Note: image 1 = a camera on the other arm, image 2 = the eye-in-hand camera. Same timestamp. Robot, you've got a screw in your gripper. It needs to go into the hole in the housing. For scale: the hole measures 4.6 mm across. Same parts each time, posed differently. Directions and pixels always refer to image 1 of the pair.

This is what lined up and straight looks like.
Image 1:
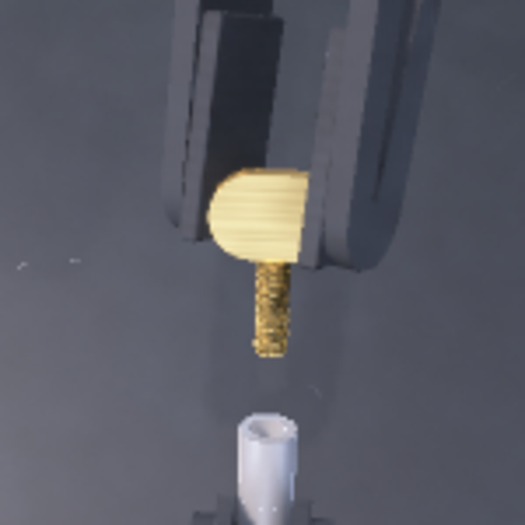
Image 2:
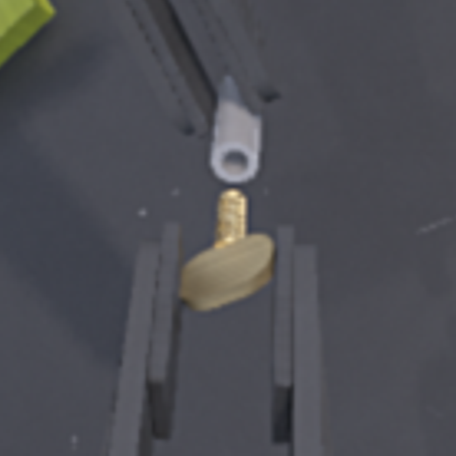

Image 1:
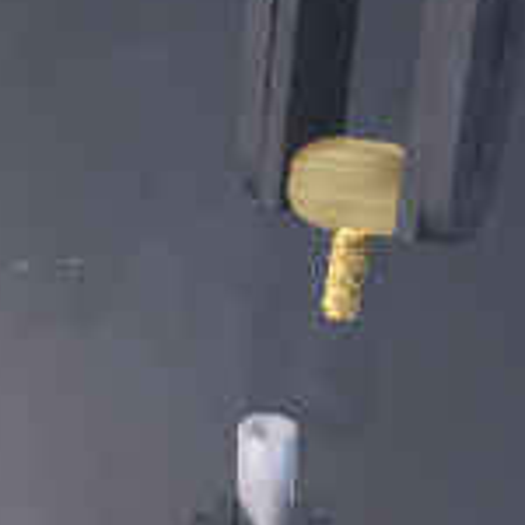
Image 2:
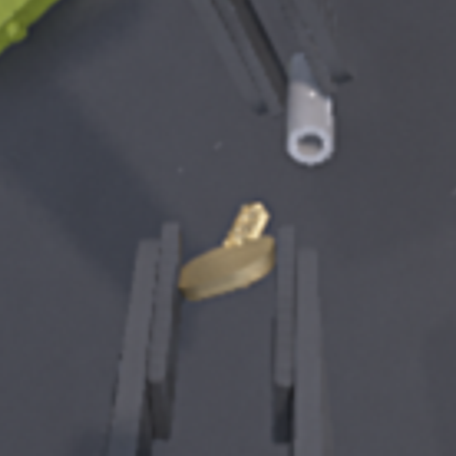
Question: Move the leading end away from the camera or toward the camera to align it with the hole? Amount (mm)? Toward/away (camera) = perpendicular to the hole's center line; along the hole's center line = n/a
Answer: away, 4 mm
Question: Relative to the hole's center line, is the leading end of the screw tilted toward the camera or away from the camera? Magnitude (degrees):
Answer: away, 17°
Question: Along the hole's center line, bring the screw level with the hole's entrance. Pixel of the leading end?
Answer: [330, 448]
